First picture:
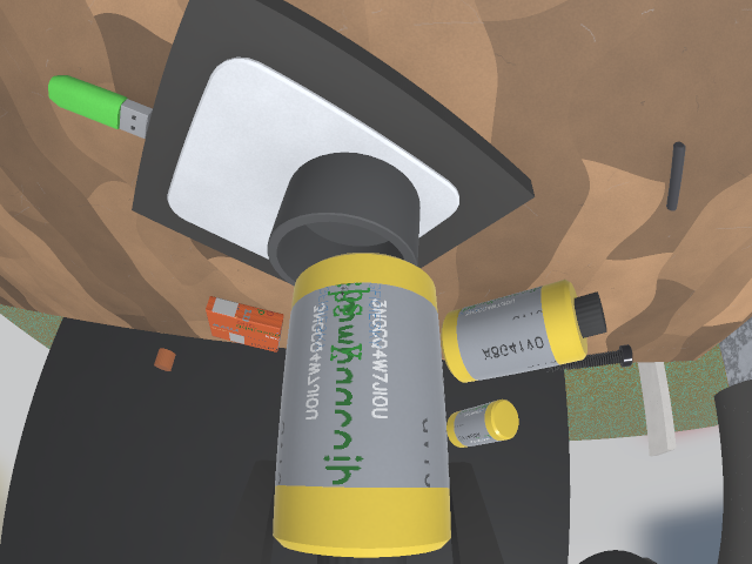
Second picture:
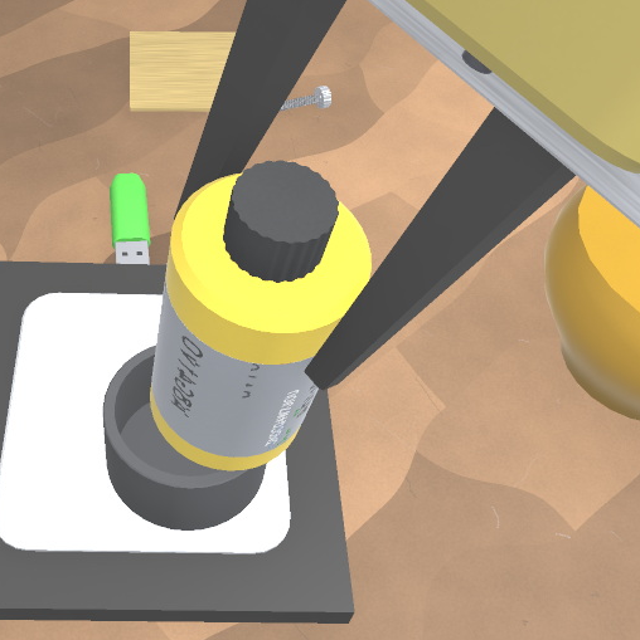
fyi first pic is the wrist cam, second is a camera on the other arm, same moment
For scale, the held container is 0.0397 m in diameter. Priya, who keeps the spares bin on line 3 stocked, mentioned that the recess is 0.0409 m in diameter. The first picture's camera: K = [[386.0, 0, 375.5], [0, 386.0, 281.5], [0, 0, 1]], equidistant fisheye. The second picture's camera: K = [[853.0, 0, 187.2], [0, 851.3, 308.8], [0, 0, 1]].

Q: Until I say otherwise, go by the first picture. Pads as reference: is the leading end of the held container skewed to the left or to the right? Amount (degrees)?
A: 0°
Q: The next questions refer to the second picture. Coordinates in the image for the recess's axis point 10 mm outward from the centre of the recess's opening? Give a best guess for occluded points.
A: x=191, y=388
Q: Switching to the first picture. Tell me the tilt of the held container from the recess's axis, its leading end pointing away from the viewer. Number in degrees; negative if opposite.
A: 1
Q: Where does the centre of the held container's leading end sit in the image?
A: x=364, y=290
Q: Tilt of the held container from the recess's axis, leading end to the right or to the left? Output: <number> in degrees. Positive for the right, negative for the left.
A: -6
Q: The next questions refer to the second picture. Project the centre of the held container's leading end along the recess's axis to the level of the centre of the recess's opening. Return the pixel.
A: x=222, y=423
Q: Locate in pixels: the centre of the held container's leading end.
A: x=225, y=402
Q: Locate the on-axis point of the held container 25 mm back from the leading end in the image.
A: x=240, y=353
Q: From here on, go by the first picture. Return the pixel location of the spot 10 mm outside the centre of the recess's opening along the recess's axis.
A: x=335, y=293
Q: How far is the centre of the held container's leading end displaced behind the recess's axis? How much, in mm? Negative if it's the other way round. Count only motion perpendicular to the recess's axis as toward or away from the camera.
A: -6
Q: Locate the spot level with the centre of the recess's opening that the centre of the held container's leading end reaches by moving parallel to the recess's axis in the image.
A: x=369, y=259
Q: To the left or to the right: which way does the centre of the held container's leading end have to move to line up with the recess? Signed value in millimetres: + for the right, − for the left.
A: -8
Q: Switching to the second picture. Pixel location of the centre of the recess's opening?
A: x=189, y=408
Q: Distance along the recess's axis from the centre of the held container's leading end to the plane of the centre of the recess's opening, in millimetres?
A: 11 mm
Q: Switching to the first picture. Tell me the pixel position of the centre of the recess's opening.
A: x=340, y=266
